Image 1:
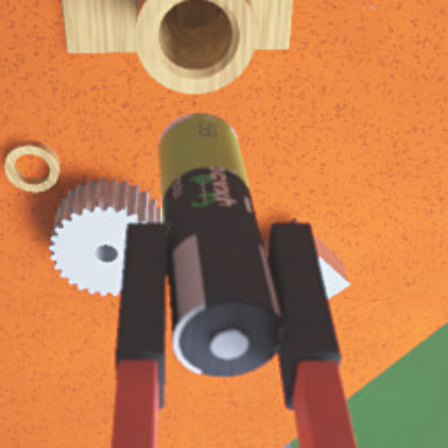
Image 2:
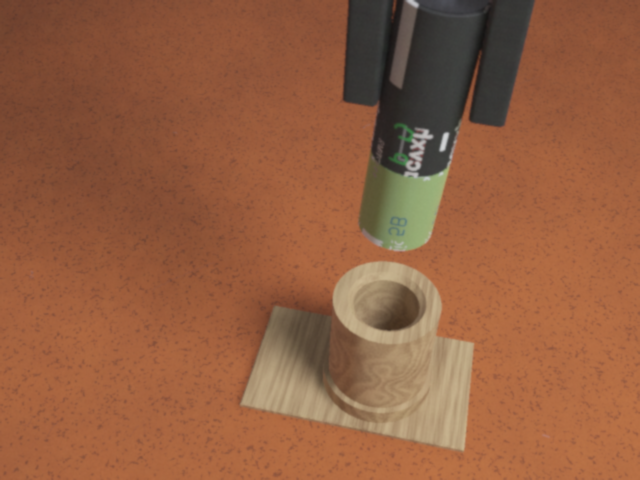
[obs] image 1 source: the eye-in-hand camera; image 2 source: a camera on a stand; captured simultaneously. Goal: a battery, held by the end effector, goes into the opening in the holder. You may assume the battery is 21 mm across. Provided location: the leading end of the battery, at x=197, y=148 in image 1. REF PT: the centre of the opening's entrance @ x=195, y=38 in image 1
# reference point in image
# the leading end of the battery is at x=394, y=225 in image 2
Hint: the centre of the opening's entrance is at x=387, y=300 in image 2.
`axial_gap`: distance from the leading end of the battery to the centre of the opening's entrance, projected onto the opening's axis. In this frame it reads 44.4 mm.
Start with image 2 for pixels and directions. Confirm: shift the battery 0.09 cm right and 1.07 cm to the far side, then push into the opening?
No. Tilt the battery's tail end 4° left, pivoting on its tip. Then make that move, and guide it straight in.
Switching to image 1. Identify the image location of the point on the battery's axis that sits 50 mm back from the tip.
x=217, y=271
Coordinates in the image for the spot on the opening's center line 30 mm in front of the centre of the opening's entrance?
x=197, y=84
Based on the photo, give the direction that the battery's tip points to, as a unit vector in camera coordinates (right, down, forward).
[-0.06, -0.63, 0.77]
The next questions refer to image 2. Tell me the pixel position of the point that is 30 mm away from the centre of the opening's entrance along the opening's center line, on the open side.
x=396, y=236
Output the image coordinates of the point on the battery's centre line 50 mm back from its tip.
x=428, y=71
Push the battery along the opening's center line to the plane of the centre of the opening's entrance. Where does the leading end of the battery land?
x=381, y=325
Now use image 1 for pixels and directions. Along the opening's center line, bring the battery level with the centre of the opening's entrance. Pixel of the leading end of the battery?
x=194, y=72
